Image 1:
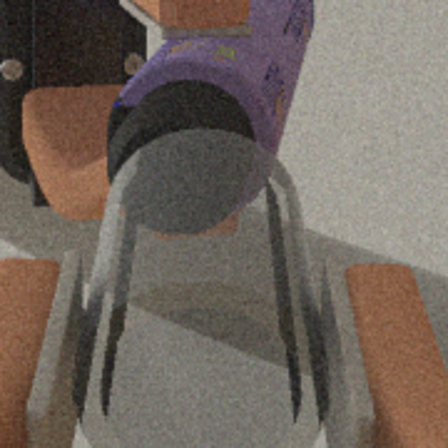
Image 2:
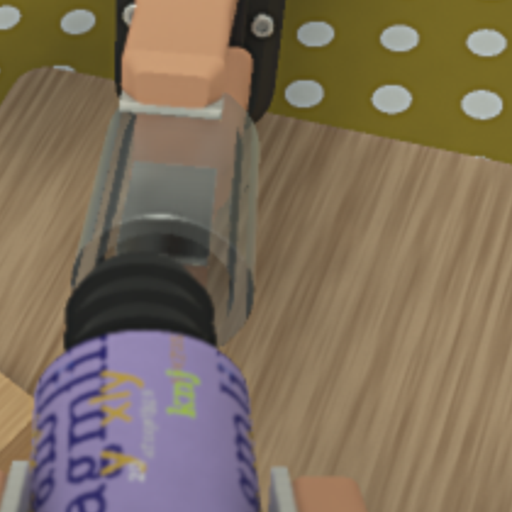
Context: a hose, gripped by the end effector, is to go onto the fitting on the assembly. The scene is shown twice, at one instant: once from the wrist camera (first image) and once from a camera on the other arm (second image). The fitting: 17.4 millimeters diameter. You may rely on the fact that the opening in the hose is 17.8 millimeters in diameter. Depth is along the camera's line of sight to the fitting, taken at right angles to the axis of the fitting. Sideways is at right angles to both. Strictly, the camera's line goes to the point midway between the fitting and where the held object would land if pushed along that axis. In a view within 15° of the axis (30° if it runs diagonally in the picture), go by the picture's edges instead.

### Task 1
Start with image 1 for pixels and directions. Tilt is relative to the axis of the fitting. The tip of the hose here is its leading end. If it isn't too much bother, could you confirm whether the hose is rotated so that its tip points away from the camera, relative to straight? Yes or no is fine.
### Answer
No
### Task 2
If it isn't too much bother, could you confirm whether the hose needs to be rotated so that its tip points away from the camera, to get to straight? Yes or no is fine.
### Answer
Yes
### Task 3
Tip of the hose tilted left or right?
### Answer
Left
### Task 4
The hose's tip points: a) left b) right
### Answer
a
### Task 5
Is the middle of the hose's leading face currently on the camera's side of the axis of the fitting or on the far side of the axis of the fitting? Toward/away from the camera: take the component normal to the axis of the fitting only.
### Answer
Far side
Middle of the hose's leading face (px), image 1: (203, 218)
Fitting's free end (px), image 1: (170, 178)
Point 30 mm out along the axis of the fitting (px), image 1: (118, 271)
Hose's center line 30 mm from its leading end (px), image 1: (201, 364)
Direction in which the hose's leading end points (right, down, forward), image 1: [0.02, -0.37, 0.93]
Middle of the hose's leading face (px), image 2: (161, 292)
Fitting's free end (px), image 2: (138, 293)
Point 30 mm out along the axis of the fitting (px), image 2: (135, 136)
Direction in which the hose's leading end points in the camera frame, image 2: [-0.09, 0.62, -0.78]
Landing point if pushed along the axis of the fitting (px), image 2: (163, 321)
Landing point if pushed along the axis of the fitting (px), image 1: (208, 205)
